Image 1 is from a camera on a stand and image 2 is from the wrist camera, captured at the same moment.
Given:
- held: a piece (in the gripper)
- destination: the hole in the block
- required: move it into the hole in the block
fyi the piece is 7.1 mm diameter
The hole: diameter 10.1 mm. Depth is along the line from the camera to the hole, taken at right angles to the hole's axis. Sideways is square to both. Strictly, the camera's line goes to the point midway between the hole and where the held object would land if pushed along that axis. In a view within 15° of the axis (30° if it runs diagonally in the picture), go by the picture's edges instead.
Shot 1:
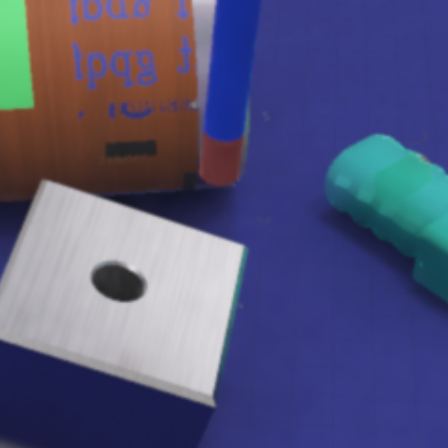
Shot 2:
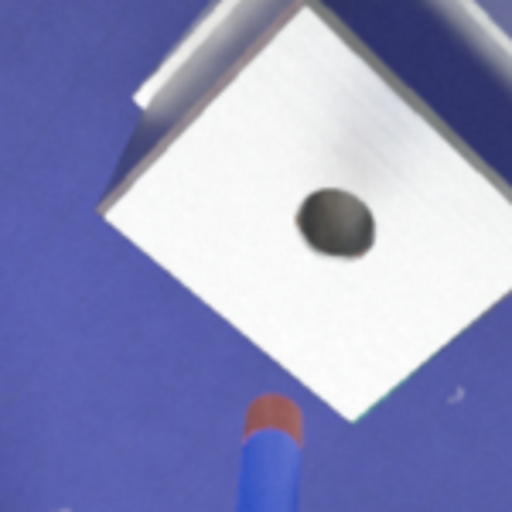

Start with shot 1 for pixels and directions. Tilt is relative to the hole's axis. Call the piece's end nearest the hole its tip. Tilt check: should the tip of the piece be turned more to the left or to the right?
left
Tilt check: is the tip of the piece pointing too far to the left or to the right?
right
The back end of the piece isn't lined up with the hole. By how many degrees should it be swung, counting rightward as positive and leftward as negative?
+11°
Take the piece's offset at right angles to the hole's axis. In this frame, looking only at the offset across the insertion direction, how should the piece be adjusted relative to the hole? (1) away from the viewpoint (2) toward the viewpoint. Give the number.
2
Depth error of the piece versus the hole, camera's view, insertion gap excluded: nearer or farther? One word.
farther
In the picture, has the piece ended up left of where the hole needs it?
No
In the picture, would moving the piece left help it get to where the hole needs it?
Yes
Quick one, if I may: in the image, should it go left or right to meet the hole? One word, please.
left
